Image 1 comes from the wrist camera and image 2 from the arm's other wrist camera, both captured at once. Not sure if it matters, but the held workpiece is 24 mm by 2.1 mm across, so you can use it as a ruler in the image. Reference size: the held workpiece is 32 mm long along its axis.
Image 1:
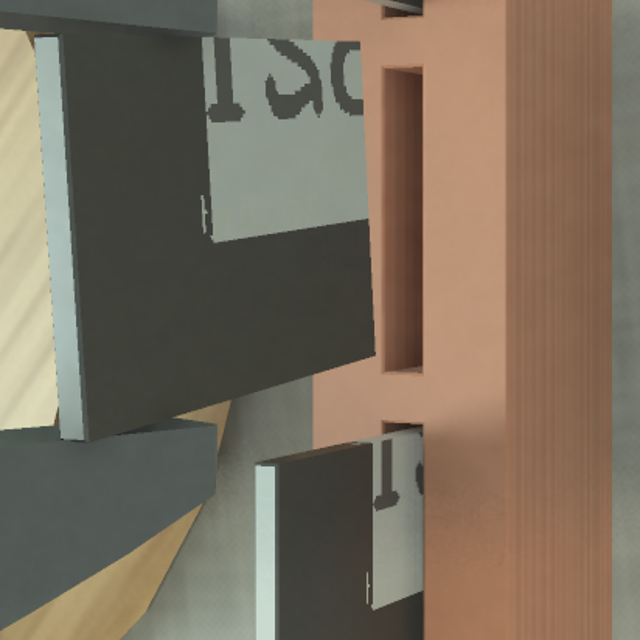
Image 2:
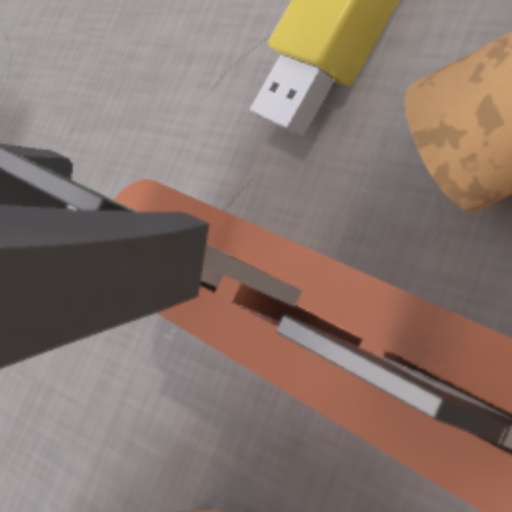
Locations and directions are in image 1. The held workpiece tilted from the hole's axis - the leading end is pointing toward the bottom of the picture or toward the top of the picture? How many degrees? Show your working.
Leading end at (357, 199)
30 mm back along its center line: (83, 237)
If it were straight, that would be at (81, 191)
The difference has a component of 45.8 px toward the bottom of the picture
At about 16.8 px/mm, that's 45.8 / 16.8 = 2.7 mm
Its tail end leans asin(2.7 / 30) = 5° that way, so its leading end points toward the top of the picture
Answer: Up, 5°
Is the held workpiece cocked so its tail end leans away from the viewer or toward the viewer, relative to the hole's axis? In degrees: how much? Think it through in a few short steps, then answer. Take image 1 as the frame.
Leading end at (357, 199)
30 mm back along its center line: (83, 237)
If it were straight, that would be at (81, 191)
The difference has a component of 0.9 px toward the viewer
At about 13.49 px/mm, that's 0.9 / 13.49 = 0.1 mm
Its tail end leans asin(0.1 / 30) = 0° that way
Answer: 0°
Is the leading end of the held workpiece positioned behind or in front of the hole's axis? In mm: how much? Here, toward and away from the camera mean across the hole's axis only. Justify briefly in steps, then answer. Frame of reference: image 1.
Image 1: leading end at (357, 199), hole at (402, 219)
Image 2: leading end at (235, 267), hole at (292, 318)
Let g be the gap along the axis, d the offset away from image 1's camera, and s the offset downward in image 1
s ≈ -1.5 mm
In image 1 it looks 3.4 mm out along the axis: 0.51 g + 0.86 d + 0.01 s = 3.4
In image 2 it looks 9.3 mm out along the axis: 0.71 g + 0.05 d - 0.7 s = 9.3
Solving: g = 11.8 mm, d = -3.0 mm
Answer: In front, 3.0 mm
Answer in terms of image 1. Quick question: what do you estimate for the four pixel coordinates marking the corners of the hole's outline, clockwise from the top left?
(383, 67), (422, 66), (422, 373), (383, 372)
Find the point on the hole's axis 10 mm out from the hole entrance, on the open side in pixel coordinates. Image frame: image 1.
(336, 219)
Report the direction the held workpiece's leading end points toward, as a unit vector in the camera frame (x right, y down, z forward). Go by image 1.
[0.36, -0.09, 0.93]
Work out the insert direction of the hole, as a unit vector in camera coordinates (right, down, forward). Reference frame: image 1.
[0.36, 0.00, 0.93]
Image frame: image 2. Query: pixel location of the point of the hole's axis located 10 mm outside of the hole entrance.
(241, 296)
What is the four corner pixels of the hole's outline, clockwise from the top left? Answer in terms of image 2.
(242, 278), (361, 338), (349, 365), (231, 301)
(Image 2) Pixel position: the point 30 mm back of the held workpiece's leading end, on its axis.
(47, 181)
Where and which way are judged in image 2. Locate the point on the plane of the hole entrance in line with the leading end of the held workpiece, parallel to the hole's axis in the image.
(295, 294)
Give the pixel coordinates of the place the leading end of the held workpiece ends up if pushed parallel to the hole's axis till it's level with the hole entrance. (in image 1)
(435, 202)
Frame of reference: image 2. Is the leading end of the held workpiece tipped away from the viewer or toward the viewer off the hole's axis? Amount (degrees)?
Away, 5°
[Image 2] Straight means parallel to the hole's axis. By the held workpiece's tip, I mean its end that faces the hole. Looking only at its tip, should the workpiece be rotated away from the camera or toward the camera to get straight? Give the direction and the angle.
Toward the camera, 5°
